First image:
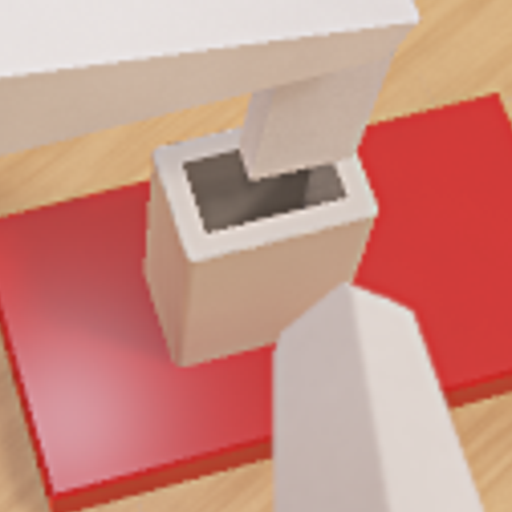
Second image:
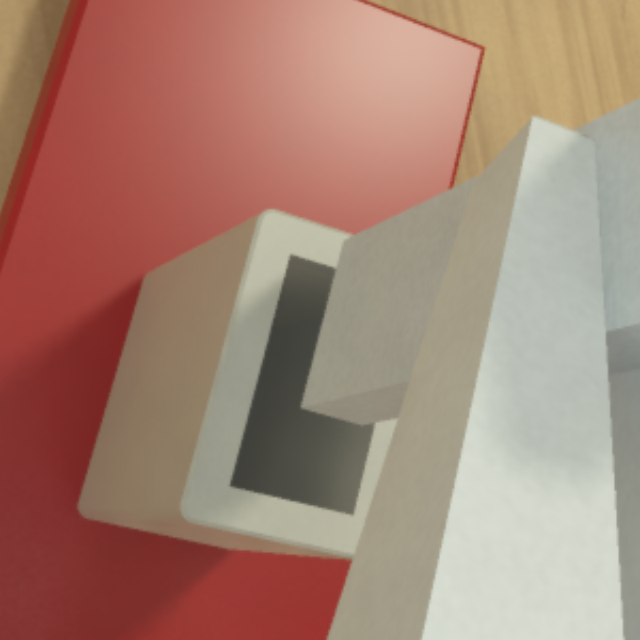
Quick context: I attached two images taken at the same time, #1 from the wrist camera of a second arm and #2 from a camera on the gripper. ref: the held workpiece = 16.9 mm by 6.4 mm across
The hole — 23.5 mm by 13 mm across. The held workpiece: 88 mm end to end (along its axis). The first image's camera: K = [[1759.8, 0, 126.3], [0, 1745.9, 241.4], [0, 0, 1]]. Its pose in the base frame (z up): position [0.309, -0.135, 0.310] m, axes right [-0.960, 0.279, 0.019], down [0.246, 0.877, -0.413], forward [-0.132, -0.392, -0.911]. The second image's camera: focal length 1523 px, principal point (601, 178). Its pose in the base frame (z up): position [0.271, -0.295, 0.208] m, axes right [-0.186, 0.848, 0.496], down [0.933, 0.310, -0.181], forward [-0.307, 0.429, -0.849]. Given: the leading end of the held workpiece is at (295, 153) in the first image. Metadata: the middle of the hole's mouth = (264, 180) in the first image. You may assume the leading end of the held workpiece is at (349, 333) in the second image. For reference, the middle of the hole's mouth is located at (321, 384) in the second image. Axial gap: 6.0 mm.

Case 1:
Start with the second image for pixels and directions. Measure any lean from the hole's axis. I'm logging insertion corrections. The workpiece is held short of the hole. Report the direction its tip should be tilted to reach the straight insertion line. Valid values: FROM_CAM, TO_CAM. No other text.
FROM_CAM
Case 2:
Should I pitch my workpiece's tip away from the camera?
Yes.
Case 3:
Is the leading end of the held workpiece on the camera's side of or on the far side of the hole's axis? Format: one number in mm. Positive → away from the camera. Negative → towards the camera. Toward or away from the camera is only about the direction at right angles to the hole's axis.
1.7
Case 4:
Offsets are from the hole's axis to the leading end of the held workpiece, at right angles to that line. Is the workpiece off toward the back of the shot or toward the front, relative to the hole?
Toward the back
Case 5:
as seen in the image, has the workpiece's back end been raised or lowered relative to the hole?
it's been raised.
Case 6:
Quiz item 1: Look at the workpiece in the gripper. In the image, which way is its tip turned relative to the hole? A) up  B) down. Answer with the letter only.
B
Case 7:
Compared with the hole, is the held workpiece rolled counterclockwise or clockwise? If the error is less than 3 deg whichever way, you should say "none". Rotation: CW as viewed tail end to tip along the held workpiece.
none
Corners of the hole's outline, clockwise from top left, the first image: (181, 163), (321, 128), (348, 197), (206, 234)
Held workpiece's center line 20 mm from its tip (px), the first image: (315, 91)
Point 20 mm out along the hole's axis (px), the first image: (276, 120)
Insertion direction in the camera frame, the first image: [-0.02, 0.41, 0.91]
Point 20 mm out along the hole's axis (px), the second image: (398, 369)
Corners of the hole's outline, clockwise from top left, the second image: (290, 253), (406, 289), (353, 515), (229, 486)
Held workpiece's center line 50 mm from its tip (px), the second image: (615, 242)
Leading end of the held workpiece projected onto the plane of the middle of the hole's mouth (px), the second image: (328, 338)
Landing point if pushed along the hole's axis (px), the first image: (291, 170)
